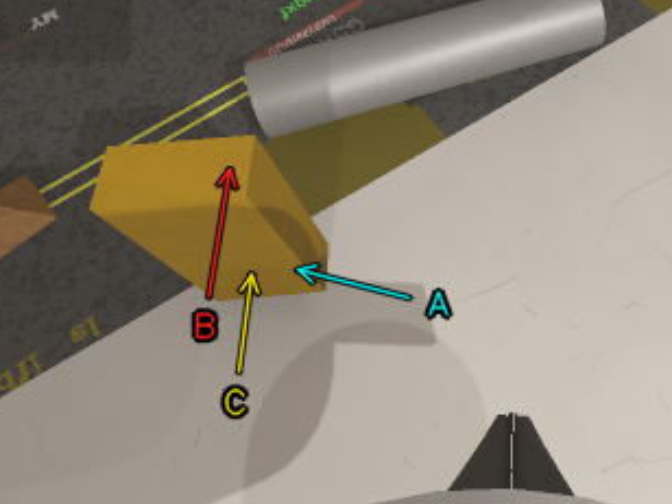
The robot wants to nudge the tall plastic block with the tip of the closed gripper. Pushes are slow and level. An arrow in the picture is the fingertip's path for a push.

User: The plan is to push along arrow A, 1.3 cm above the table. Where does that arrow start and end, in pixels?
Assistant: From (409, 297) to (298, 269)

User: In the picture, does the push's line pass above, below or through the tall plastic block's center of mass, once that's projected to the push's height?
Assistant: Through it

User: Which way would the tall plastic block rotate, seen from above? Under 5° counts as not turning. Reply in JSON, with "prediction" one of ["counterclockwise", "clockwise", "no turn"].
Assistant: {"prediction": "no turn"}
